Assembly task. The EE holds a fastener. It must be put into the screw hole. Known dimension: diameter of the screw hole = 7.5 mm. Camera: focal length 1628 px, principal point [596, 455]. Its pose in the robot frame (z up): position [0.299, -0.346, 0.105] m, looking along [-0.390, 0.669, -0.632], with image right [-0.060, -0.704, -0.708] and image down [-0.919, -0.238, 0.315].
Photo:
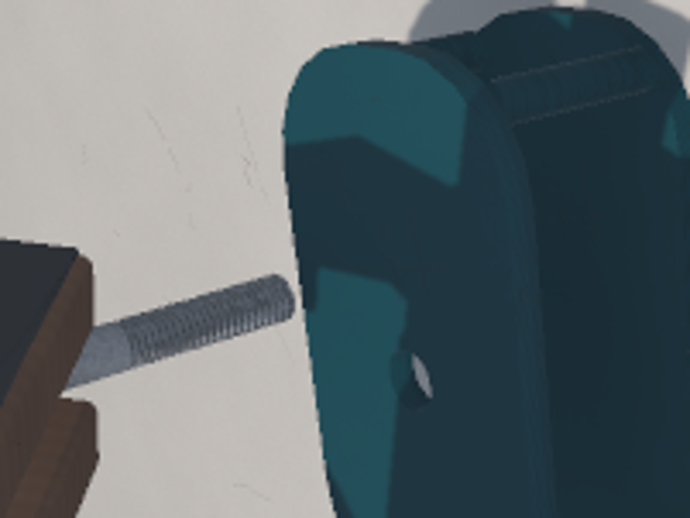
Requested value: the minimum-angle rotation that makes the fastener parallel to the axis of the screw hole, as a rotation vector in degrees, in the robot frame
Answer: [0, 0, 0]

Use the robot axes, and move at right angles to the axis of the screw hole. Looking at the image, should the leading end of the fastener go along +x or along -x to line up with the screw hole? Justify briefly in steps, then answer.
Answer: Move toward the bottom of the picture ≈ 14.1 mm, along [-0.93, -0.37, 0.00]
Move to the far side ≈ -16.3 mm, along [-0.37, 0.93, 0.00]
x: 14.1 × -0.93 + -16.3 × -0.37 = -7.1 mm
Final answer: -x

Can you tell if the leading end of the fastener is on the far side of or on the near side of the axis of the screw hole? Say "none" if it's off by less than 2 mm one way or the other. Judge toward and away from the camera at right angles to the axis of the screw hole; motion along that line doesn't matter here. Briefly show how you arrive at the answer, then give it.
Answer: Tip at [282, 296], screw hole at [409, 380]
Gap along the axis ≈ 2.5 mm
Pushed straight in, it lands at [298, 291]
Its miss has a component of 75.0 px to the far side
Scale that way ≈ 4.59 px/mm
Offset = 75.0 / 4.59 = 16.3 mm
Final answer: far side

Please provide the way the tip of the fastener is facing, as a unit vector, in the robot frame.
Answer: [0.00, 0.00, -1.00]

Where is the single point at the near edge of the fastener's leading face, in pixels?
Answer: [293, 292]

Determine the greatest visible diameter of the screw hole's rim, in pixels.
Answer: 65

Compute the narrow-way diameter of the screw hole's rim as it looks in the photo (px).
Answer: 37

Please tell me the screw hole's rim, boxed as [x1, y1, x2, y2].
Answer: [389, 349, 430, 411]

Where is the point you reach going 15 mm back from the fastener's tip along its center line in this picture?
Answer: [174, 329]

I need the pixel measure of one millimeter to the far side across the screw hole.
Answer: 4.9

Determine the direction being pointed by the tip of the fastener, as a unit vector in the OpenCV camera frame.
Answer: [0.71, -0.31, 0.63]

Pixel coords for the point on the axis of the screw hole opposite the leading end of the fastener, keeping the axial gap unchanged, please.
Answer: [392, 386]

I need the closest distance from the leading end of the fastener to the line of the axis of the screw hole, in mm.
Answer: 21.6
